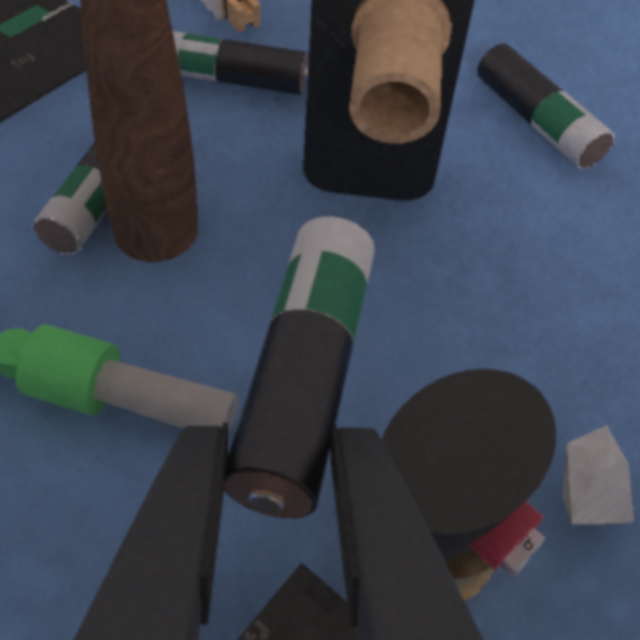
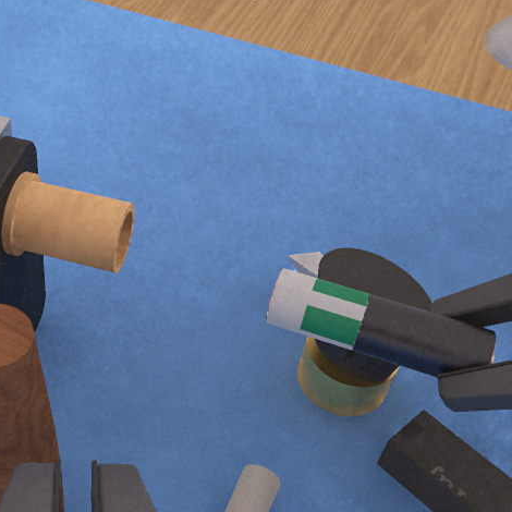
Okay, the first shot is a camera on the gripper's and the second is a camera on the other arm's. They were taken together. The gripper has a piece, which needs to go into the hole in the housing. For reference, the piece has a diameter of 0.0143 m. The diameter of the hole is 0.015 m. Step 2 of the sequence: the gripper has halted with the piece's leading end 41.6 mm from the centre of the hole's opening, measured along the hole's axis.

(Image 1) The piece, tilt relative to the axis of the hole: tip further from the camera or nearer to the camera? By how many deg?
further, 1.0°
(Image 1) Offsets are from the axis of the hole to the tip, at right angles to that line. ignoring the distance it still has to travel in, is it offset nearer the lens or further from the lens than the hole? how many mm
nearer the lens, 1.7 mm
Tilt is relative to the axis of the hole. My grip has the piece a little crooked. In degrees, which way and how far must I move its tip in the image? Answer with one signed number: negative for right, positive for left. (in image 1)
5.6°
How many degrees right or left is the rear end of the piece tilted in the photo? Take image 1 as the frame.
5.6° left.
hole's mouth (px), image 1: [394, 109]
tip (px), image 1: [336, 243]
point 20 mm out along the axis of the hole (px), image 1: [389, 173]
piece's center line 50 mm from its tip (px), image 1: [267, 496]
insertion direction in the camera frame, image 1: [0.14, -0.74, 0.66]
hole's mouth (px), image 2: [124, 238]
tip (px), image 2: [273, 295]
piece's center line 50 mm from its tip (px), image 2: [485, 360]
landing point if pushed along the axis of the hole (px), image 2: [114, 256]
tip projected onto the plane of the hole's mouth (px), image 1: [355, 99]
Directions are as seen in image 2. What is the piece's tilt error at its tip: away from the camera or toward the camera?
The tip is off by 4.5° away from the camera.
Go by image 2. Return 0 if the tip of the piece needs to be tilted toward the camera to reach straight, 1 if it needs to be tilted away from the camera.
0
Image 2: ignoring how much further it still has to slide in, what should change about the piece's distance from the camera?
make it farther
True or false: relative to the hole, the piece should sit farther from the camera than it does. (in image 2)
True
